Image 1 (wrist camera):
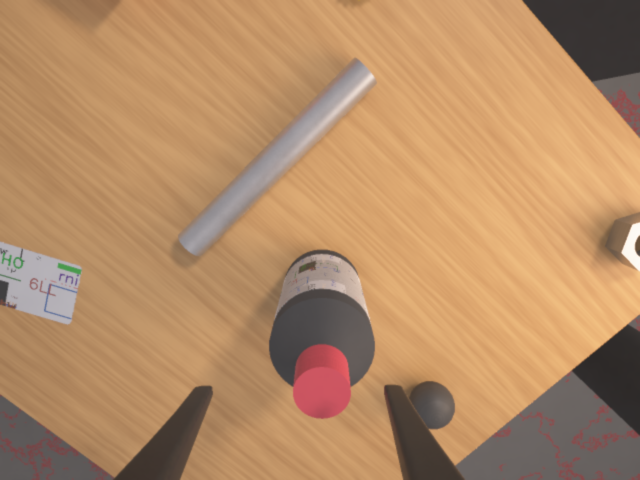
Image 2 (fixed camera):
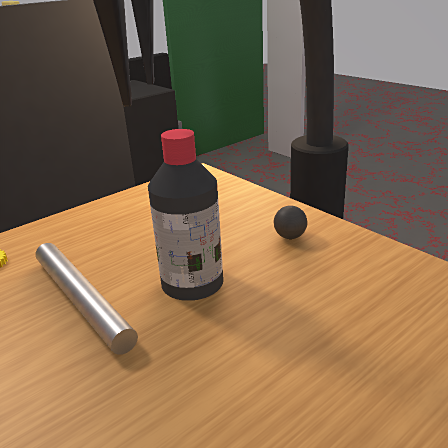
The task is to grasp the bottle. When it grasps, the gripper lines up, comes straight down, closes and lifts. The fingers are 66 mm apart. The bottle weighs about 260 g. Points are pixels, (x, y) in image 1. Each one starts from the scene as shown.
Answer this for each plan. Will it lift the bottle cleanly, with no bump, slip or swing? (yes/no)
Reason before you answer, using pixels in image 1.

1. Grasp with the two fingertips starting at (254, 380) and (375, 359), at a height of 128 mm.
Way in: clear.
The fingers overlap it by 24 mm from their tips.
Width at the pads: 28 mm
Once gripped, the pads press on it head-on.
Weight: about 260 g
Center of mass: (322, 317), 1 mm horizontally from the middle of where it's gripped
The pads can hold that.
Answer: yes

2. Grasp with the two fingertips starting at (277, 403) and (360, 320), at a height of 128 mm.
Way in: clear.
The fingers overlap it by 24 mm from their tips.
Width at the pads: 27 mm
Once gripped, the pads press on it about 5° from head-on.
Weight: about 260 g
Center of mass: (322, 317), 3 mm horizontally from the middle of where it's gripped
The pads can hold that.
Answer: yes

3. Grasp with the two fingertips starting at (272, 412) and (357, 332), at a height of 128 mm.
Way in: clear.
The fingers overlap it by 25 mm from their tips.
Width at the pads: 29 mm
Once gripped, the pads press on it about 20° from head-on.
Weight: about 260 g
Center of mass: (322, 317), 1 mm horizontally from the middle of where it's gripped
The pads can hold that.
Answer: yes

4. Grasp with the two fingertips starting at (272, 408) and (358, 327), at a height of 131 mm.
Way in: clear.
The fingers overlap it by 21 mm from their tips.
Width at the pads: 27 mm
Once gripped, the pads press on it about 10° from head-on.
Weight: about 260 g
Center of mass: (322, 317), 4 mm horizontally from the middle of where it's gripped
The pads can hold that.
Answer: yes

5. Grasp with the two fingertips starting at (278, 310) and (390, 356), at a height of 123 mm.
Way in: clear.
The fingers overlap it by 4 mm from their tips.
They meet a corner or a slope.
That's too steep for friction to hold.
Answer: no

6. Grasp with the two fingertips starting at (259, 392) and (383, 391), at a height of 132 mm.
Way in: clear.
The fingers overlap it by 20 mm from their tips.
They meet a corner or a slope.
That's too steep for friction to hold.
Answer: no
